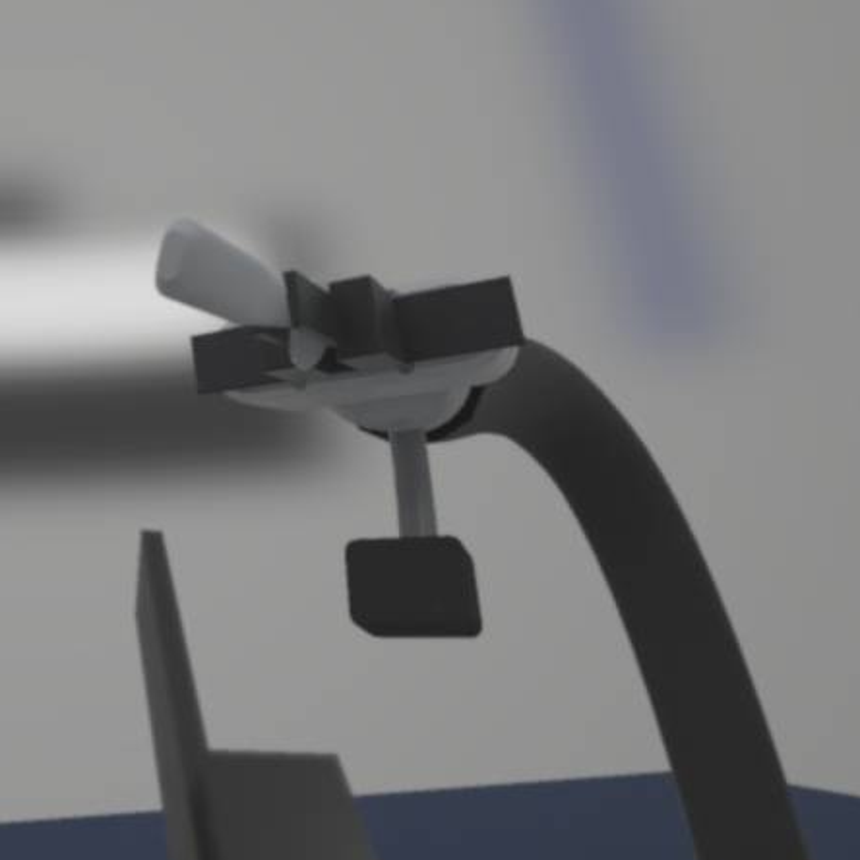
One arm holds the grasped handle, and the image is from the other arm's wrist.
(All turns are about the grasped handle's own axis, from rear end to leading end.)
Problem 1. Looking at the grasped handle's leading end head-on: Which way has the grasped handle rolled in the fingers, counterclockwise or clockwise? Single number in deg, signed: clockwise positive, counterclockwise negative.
23
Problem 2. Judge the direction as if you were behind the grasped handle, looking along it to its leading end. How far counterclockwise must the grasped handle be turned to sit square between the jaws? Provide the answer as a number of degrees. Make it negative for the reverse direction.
-23
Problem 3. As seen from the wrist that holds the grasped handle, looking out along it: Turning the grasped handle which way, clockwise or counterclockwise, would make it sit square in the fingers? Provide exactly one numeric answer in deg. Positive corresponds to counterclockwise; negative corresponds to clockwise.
-23
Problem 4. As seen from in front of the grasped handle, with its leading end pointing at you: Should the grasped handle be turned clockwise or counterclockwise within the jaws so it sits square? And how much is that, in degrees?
counterclockwise, 23°
